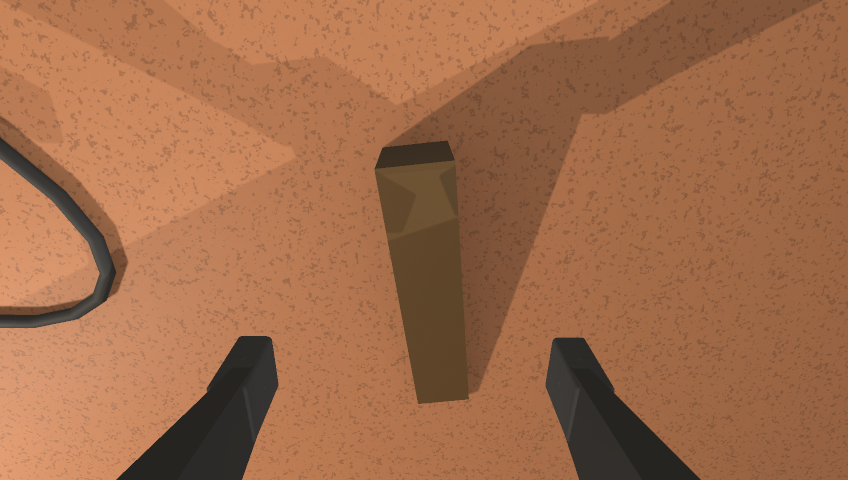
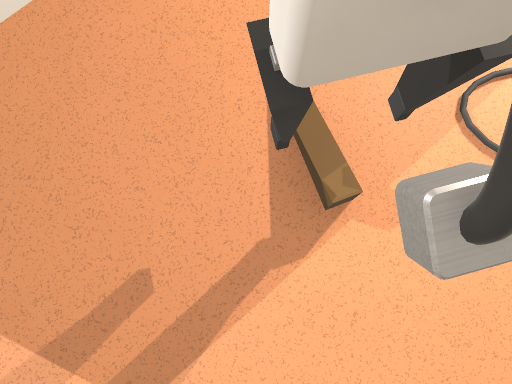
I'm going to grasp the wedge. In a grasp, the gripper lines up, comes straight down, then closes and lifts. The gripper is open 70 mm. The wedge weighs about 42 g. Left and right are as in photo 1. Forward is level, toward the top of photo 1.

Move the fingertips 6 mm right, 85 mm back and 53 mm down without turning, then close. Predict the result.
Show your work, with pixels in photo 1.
Open fingertips: (350, 439) and (506, 439)
Their height above the table: 10 mm
Way in: clear.
Between the pads: nothing. They close 34 mm to the side of it.
Answer: The fingers miss it, and close on air.
